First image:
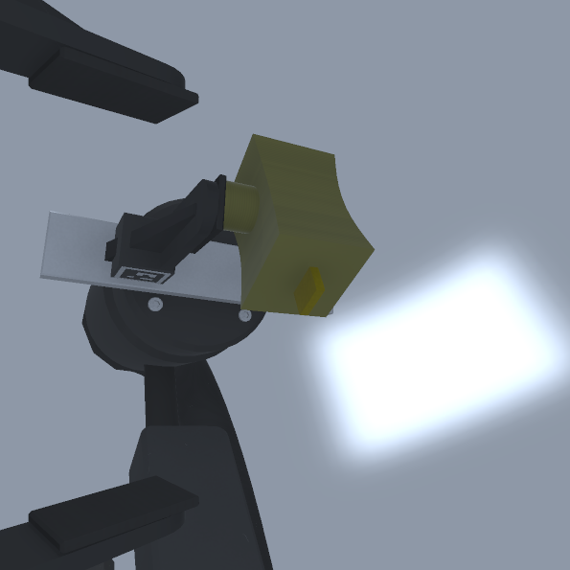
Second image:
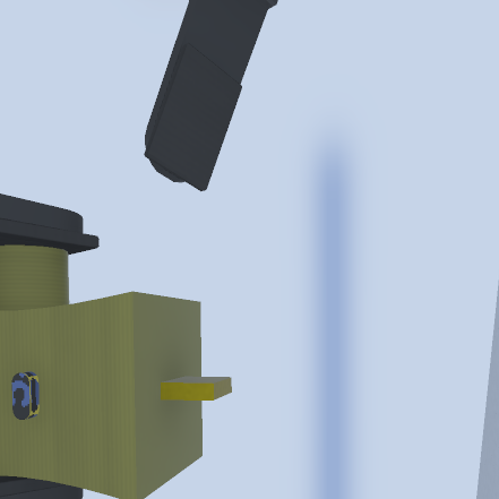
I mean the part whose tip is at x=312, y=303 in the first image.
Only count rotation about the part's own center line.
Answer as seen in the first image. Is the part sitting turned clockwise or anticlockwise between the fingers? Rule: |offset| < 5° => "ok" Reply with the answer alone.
ok
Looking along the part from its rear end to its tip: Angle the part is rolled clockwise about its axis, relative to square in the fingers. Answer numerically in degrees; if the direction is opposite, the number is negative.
+3
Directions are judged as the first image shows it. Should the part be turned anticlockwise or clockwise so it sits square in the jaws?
Clockwise
